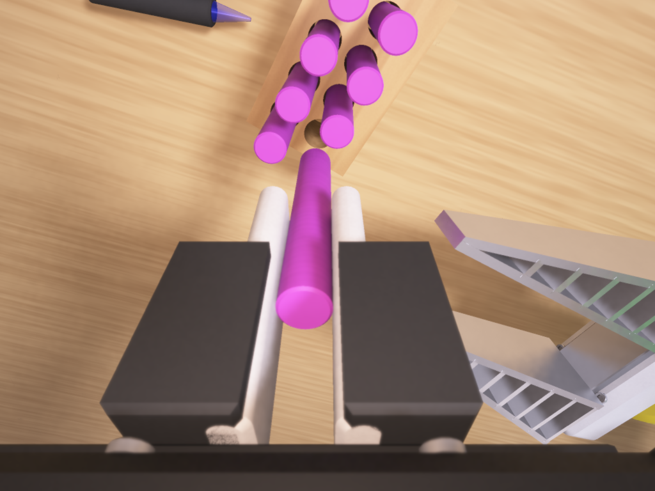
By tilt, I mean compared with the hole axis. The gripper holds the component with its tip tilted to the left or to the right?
The tip is tilted to the left.
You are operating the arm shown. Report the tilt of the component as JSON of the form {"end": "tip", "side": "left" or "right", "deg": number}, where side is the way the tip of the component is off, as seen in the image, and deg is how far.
{"end": "tip", "side": "left", "deg": 1.9}
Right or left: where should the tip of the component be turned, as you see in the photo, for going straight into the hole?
right
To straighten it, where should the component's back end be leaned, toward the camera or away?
It should be leaned away from the camera.
